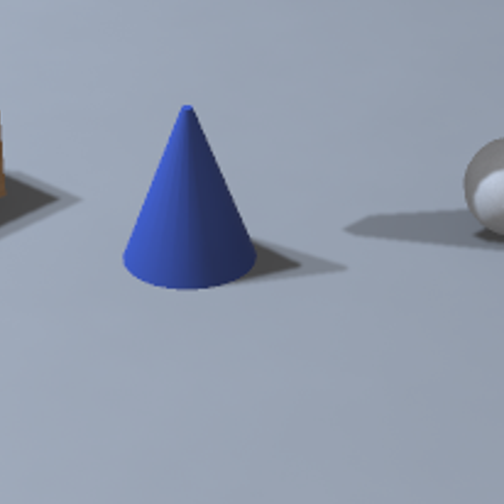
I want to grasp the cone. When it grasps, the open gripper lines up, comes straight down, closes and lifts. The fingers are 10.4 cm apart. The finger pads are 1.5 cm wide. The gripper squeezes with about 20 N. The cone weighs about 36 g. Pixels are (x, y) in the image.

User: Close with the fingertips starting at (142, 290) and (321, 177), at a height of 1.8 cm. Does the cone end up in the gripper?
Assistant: No.
